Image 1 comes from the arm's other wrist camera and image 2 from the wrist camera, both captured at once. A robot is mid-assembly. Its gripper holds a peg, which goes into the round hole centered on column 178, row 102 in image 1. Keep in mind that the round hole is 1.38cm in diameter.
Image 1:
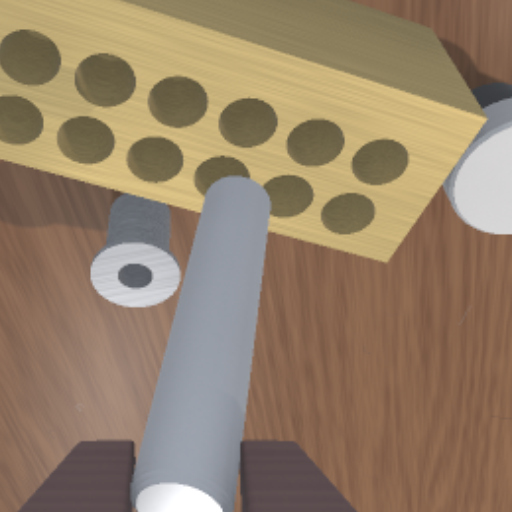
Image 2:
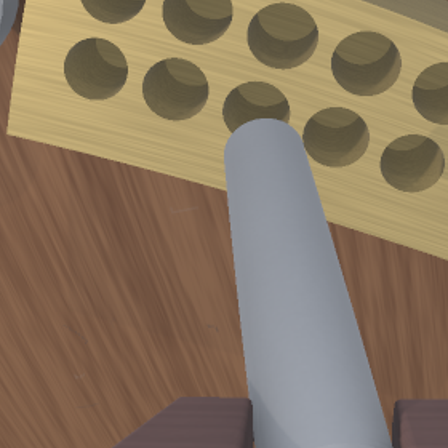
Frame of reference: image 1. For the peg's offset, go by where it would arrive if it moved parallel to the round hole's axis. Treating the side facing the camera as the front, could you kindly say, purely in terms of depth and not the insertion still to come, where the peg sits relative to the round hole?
Behind it
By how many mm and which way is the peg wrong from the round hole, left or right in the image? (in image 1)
12.2 mm right
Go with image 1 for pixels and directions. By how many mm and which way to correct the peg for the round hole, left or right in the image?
12.2 mm left
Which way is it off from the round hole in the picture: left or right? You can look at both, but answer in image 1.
Right
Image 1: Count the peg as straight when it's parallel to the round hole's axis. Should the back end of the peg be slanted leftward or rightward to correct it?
It should be slanted rightward.
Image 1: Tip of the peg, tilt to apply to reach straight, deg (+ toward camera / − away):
4°
